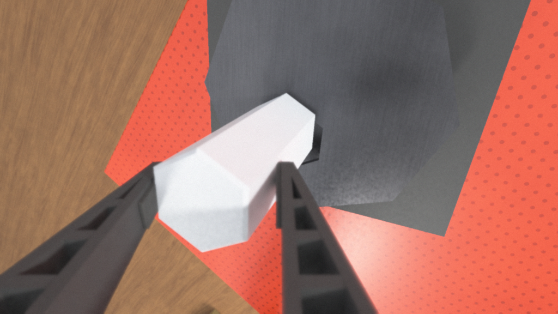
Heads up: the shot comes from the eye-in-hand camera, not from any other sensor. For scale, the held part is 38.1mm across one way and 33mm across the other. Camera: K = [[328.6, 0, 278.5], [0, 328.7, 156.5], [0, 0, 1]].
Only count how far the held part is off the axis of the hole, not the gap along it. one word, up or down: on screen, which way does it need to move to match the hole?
down
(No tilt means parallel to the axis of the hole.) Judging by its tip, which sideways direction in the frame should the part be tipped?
Right
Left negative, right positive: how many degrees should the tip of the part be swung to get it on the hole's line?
2.3°
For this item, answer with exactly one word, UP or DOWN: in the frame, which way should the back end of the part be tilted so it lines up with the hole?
DOWN
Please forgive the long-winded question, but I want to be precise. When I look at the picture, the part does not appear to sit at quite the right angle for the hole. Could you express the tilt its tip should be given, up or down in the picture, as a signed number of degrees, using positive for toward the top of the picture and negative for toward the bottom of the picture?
+3.3°
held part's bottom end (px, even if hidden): [284, 126]
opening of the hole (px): [292, 138]
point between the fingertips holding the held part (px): [224, 172]
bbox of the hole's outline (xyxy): [264, 107, 322, 167]
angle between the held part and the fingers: 19.0°
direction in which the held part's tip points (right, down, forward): [0.32, -0.35, 0.88]
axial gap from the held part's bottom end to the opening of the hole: 2.8 mm
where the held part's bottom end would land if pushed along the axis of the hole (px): [286, 125]
